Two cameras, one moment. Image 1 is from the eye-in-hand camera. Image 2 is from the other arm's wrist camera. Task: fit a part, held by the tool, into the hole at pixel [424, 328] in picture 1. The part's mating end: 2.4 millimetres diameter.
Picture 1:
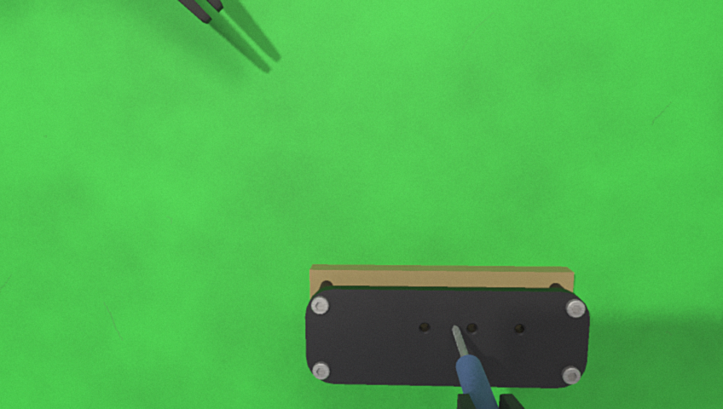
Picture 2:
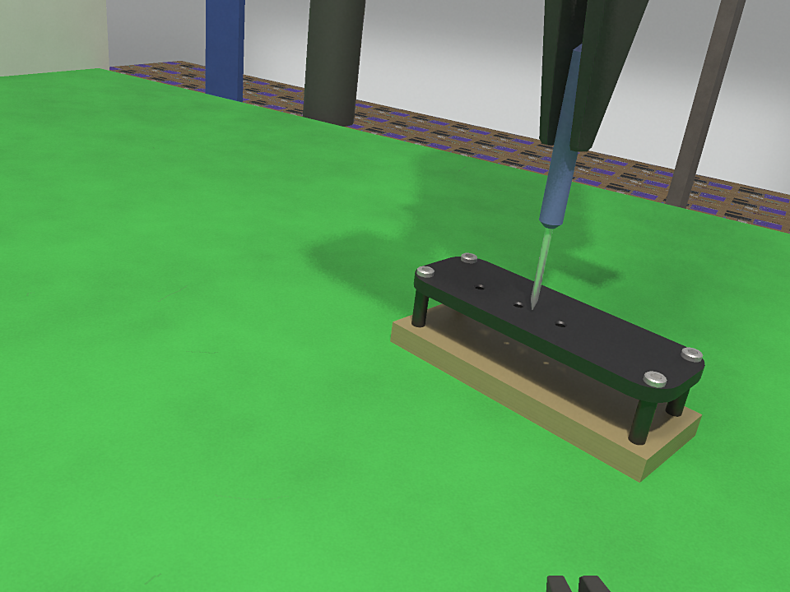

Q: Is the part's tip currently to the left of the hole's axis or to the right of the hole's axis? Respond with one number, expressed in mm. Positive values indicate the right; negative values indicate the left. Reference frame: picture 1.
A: +10.1
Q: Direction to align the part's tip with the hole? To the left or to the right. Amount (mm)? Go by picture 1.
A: 10.1 mm left
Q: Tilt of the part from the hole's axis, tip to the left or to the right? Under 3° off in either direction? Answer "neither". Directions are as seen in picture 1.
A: neither
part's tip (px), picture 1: (454, 325)
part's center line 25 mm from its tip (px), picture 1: (465, 358)
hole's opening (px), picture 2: (560, 324)
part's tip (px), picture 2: (532, 309)
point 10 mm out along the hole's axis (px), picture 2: (567, 295)
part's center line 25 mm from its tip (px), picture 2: (547, 237)
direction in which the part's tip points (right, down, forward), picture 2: [-0.11, 0.90, 0.42]
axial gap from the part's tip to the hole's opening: 1.3 mm
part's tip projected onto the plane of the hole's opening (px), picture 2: (531, 313)
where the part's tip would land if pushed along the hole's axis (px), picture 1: (453, 324)
